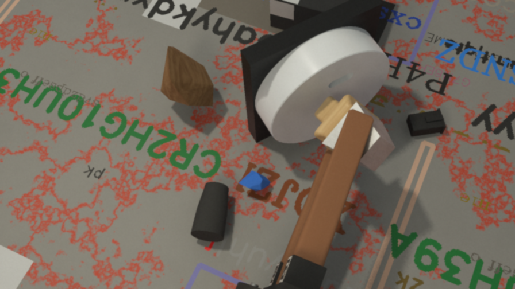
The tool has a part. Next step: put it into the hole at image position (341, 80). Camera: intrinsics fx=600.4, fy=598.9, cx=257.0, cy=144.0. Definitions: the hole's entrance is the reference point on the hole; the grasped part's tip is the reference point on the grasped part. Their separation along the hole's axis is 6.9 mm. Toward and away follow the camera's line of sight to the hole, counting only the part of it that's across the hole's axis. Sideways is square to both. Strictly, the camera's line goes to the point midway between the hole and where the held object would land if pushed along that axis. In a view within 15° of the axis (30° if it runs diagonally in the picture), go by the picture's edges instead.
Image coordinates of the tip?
[323, 106]
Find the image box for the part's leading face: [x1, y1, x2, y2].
[314, 96, 332, 116]
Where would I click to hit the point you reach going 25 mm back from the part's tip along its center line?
[344, 124]
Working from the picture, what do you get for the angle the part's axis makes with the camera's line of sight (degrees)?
47
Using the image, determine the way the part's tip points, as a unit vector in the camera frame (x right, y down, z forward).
[-0.47, -0.53, 0.70]
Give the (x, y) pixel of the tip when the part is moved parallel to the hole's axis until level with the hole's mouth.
[318, 98]
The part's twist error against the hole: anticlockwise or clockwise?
The twist error is anticlockwise.
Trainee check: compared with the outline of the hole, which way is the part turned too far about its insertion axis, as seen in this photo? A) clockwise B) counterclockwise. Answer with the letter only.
B
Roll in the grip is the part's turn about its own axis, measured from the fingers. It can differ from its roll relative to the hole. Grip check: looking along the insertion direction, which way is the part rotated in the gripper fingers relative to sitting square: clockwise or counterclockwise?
Counterclockwise
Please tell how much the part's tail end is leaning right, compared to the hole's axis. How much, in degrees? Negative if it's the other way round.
10
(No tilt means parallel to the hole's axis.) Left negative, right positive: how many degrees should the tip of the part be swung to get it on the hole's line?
10°
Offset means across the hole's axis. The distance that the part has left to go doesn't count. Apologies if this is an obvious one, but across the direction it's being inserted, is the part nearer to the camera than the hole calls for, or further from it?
further
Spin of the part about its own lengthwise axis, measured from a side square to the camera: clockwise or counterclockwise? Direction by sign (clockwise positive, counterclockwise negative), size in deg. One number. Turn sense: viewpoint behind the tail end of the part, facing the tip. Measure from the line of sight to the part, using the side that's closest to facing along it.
-4
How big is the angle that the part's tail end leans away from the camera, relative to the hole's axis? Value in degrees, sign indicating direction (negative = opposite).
-19
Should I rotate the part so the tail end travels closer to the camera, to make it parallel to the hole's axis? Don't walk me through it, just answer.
no
